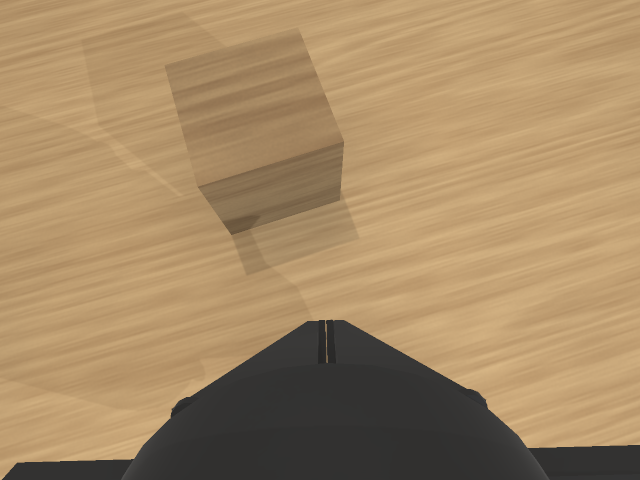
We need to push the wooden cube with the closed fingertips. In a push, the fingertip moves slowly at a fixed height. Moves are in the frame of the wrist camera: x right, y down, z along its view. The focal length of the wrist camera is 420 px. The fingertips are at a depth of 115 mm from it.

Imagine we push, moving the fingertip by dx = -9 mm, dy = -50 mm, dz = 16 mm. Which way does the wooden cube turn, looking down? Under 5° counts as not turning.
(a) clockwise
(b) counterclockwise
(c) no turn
b

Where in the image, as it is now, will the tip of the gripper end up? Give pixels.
(296, 166)
